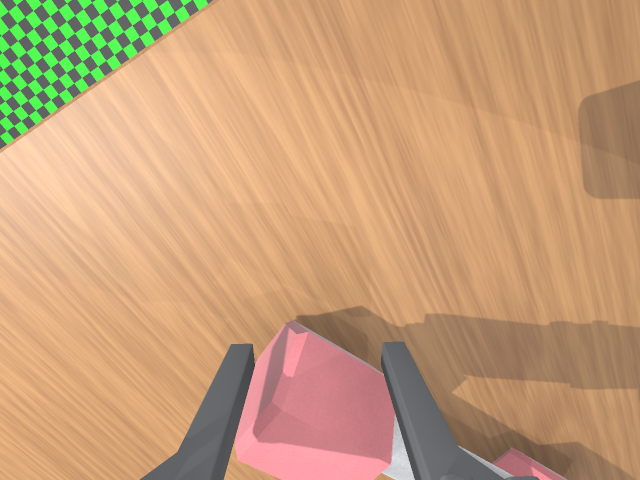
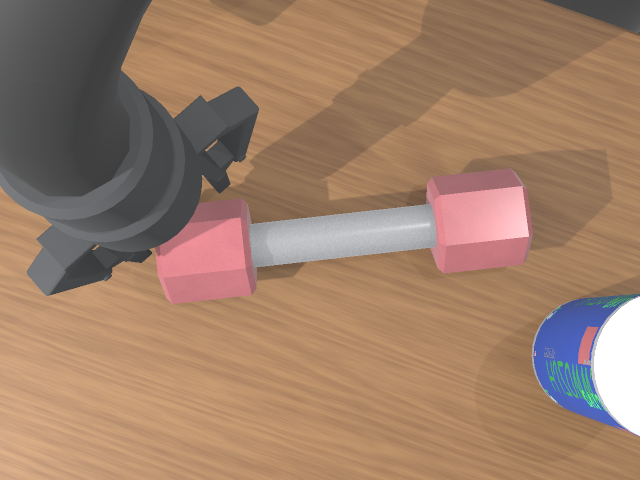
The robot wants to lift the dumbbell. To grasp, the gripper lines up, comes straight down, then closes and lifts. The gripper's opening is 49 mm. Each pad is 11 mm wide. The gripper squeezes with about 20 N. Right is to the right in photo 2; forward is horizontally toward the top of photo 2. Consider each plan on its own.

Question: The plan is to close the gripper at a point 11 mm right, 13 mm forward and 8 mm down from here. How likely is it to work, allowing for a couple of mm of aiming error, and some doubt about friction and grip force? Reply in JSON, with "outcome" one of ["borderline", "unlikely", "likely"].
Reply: {"outcome": "unlikely"}

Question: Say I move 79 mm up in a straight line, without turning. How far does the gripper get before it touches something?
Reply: All the way

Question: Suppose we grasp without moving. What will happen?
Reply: It slips out of the fingers as they lift.
